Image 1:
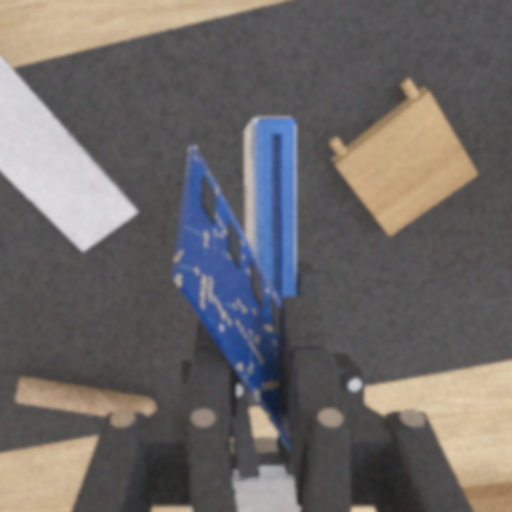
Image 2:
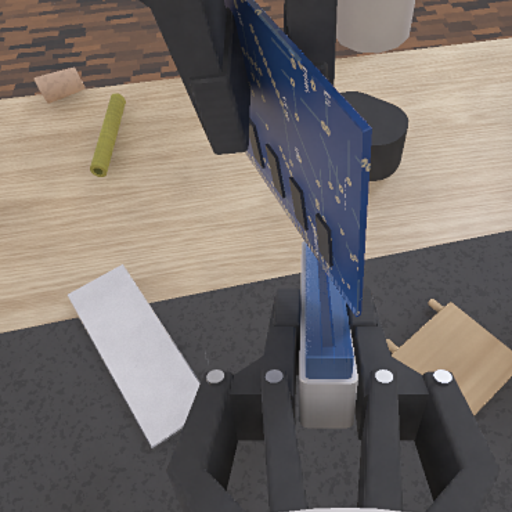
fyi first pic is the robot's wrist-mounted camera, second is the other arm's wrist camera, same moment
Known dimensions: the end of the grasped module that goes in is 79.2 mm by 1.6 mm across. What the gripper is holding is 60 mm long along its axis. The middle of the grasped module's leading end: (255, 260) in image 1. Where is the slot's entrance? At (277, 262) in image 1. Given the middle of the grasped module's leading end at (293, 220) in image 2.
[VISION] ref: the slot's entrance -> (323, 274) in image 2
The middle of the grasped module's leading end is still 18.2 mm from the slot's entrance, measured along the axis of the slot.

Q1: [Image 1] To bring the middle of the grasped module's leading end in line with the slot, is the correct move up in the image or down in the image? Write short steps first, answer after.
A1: Leading end at (255, 260), slot at (277, 262)
Gap along the axis ≈ 18.2 mm
Pushed straight in, it lands at (248, 258)
Its miss has a component of 4.3 px up in the image
Scale that way ≈ 3.06 px/mm
Offset = 4.3 / 3.06 = 1.4 mm
So: Down
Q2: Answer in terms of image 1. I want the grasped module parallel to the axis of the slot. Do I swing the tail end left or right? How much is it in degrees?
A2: Right, 5°
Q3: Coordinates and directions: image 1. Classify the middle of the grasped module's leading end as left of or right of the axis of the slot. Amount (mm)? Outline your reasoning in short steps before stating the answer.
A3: Leading end at (255, 260), slot at (277, 262)
Gap along the axis ≈ 18.2 mm
Pushed straight in, it lands at (248, 258)
Its miss has a component of 29.5 px left
Scale that way ≈ 2.99 px/mm
Offset = 29.5 / 2.99 = 9.9 mm
So: Left, 9.9 mm
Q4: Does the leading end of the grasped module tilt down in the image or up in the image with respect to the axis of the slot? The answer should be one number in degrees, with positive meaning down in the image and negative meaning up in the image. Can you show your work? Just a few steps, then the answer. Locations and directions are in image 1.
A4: Leading end at (255, 260)
50 mm back along its center line: (262, 376)
If it were straight, that would be at (287, 271)
The difference has a component of 109.5 px down in the image
At about 4.36 px/mm, that's 109.5 / 4.36 = 25.1 mm
Its tail end leans asin(25.1 / 50) = 30° that way, so its leading end points up in the image
So: -30
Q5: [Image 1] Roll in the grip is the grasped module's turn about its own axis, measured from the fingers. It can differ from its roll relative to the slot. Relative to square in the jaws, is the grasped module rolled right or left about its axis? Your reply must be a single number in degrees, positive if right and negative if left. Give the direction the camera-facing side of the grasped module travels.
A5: -26
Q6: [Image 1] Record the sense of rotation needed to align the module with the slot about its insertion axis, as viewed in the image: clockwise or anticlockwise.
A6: clockwise
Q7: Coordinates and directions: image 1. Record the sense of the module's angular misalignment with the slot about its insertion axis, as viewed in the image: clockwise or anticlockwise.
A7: anticlockwise
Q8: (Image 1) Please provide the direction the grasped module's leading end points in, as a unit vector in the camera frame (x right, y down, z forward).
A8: [0.01, -0.68, 0.74]
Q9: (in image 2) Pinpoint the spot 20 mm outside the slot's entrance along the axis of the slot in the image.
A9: (324, 216)
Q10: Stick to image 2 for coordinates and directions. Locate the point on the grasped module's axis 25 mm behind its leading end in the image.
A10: (281, 156)
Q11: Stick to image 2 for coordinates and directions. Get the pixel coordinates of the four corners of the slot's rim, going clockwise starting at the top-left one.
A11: (315, 230), (323, 230), (335, 346), (322, 346)
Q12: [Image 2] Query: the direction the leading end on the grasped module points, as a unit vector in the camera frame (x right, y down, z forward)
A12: [0.09, 0.42, 0.90]
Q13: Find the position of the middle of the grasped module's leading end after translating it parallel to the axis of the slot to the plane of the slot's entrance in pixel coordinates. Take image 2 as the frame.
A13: (294, 272)
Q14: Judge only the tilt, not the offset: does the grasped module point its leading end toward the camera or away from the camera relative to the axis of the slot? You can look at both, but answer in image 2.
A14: Away
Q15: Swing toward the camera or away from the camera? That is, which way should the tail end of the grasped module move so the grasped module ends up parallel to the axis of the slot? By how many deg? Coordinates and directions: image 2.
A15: Away, 30°
